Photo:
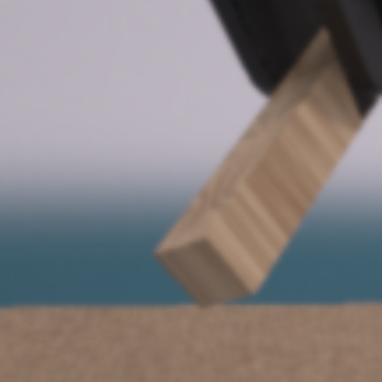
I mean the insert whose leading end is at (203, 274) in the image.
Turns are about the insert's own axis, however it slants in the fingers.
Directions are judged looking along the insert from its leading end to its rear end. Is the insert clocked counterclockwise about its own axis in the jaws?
yes
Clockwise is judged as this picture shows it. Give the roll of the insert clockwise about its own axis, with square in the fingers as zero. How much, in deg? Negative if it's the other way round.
-17
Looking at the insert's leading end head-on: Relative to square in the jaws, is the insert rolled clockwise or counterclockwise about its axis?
counterclockwise
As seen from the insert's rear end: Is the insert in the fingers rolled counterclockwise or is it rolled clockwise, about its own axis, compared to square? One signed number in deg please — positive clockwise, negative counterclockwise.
+17
